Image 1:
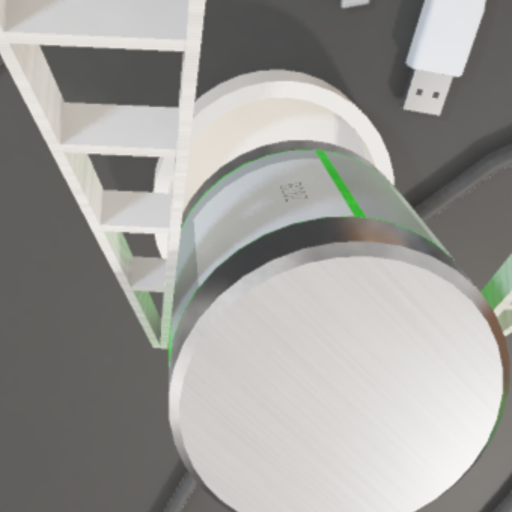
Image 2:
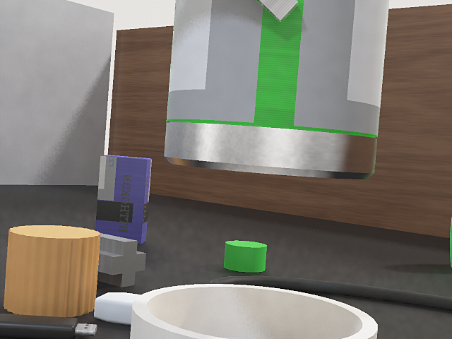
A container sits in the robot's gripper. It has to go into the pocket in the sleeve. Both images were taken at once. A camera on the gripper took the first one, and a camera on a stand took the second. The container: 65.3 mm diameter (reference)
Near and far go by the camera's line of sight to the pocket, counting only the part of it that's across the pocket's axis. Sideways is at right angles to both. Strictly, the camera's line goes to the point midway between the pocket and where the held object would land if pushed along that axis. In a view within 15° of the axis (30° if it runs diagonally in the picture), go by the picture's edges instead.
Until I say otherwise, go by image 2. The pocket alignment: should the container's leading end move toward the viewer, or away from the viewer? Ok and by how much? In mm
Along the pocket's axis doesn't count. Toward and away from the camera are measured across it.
0.0 mm

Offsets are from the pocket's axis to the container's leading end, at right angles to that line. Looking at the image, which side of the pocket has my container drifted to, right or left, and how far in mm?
Right, 0.7 mm

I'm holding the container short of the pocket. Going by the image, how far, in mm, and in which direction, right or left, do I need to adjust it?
0.7 mm, left
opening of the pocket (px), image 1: (271, 210)
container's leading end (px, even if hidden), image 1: (287, 261)
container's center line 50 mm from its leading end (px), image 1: (313, 339)
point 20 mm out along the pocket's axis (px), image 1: (278, 230)
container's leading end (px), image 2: (267, 170)
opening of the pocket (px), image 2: (254, 310)
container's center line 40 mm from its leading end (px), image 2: (278, 42)
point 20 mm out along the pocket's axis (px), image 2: (259, 247)
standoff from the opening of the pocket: 44.5 mm
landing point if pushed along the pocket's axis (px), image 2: (256, 311)
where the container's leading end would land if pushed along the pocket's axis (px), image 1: (271, 213)
